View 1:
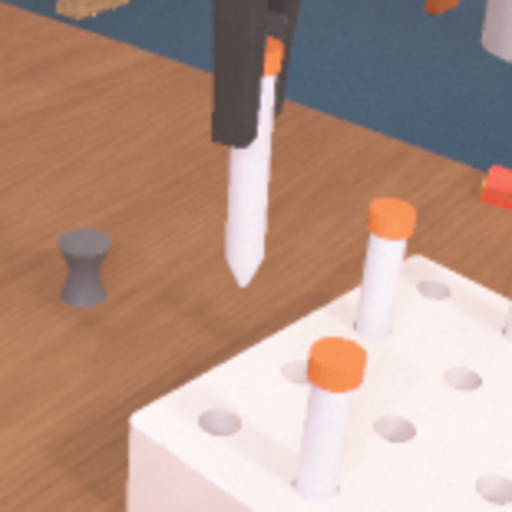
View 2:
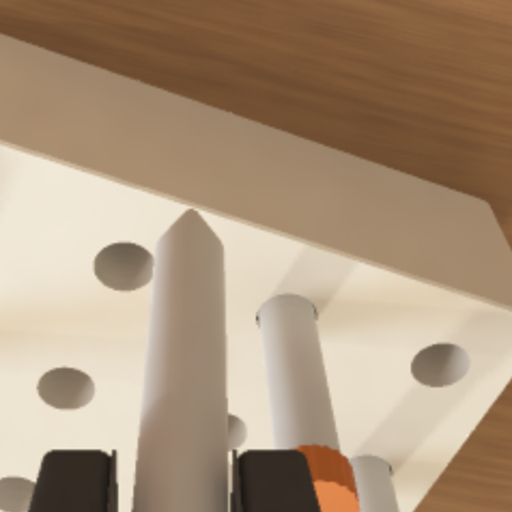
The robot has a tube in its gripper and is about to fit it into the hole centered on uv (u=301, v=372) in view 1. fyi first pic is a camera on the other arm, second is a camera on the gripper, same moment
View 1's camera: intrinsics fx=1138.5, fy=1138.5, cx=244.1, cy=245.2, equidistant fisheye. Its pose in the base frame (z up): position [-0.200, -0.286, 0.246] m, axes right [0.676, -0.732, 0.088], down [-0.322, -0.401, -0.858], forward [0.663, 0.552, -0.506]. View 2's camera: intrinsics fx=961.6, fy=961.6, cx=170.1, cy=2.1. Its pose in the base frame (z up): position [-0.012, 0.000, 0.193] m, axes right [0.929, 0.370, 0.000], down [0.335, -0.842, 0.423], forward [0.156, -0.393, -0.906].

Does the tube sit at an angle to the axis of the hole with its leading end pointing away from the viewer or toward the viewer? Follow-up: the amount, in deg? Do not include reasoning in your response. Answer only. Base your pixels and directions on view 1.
Away, 2 degrees
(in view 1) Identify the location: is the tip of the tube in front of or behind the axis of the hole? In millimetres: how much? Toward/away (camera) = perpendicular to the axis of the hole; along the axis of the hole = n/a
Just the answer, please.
Behind, 19.4 mm
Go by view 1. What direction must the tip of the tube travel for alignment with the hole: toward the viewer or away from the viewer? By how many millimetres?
Toward, 19.4 mm
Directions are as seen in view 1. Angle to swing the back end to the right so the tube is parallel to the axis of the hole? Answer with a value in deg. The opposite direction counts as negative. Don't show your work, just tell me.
2
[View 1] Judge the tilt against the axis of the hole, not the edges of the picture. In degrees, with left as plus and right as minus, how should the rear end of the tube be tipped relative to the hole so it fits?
-2°
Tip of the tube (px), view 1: (242,284)
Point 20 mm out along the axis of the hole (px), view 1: (309,318)
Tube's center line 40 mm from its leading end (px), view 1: (249,170)
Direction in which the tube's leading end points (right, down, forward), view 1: [-0.05, 0.85, 0.53]
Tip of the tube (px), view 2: (191,215)
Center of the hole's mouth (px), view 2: (124,266)
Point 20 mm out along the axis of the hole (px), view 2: (119,340)
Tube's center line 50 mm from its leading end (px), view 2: (182,452)
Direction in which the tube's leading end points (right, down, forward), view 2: [0.04, -0.40, 0.92]
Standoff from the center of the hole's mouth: 16.8 mm
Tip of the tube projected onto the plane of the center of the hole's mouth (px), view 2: (189,160)
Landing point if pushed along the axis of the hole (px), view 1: (238,328)
